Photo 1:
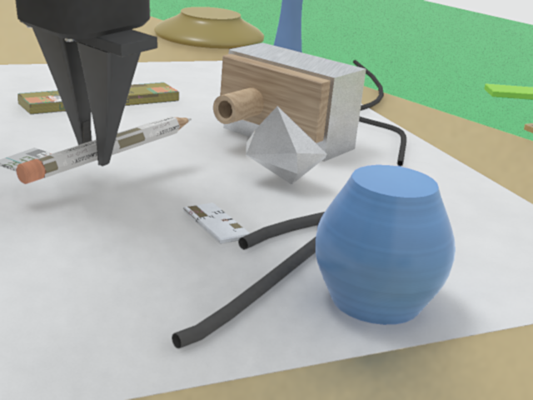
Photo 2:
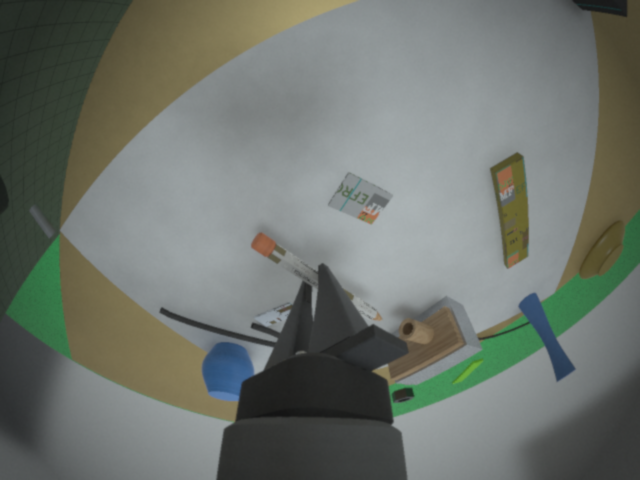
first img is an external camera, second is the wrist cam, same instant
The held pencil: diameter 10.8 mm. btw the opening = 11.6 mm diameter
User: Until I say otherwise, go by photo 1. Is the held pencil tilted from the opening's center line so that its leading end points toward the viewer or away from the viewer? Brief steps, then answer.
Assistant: Leading end at (191, 118)
50 mm back along its center line: (124, 140)
If it were straight, that would be at (130, 135)
The difference has a component of 8.4 px away from the viewer
At about 1.2 px/mm, that's 8.4 / 1.2 = 7.0 mm
Its back end leans asin(7.0 / 50) = 8° that way, so its leading end points toward the viewer
Answer: Toward
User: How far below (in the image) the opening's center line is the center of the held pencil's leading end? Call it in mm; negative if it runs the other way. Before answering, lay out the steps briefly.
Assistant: Leading end at (191, 118), opening at (224, 109)
Gap along the axis ≈ 30.8 mm
Pushed straight in, it lands at (224, 109)
Its miss has a component of 0.2 px toward the top of the picture
Scale that way ≈ 1.6 px/mm
Offset = 0.2 / 1.6 = 0.1 mm
Answer: -0.1
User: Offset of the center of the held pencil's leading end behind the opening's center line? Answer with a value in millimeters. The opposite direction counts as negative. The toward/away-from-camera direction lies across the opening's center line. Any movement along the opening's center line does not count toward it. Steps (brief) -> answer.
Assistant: Photo 1: leading end at (191, 118), opening at (224, 109)
Photo 2: leading end at (383, 320), opening at (406, 328)
Let g be the gap along the axis, d the offset away from photo 1's camera, and s the offset downward in photo 1
s ≈ -0.1 mm
In photo 1 it looks 20.4 mm out along the axis: 0.67 g + 0.75 d = 20.4
In photo 2 it looks 19.8 mm out along the axis: 0.64 g - 0.26 d + 0.72 s = 19.8
Solving: g = 30.9 mm, d = -0.4 mm
Answer: -0.4
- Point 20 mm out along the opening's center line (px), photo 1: (202, 115)
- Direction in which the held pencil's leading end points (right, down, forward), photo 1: [0.69, -0.31, 0.65]
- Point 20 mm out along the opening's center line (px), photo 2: (391, 323)
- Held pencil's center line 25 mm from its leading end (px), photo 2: (362, 307)
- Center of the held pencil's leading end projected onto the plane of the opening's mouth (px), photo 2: (406, 328)
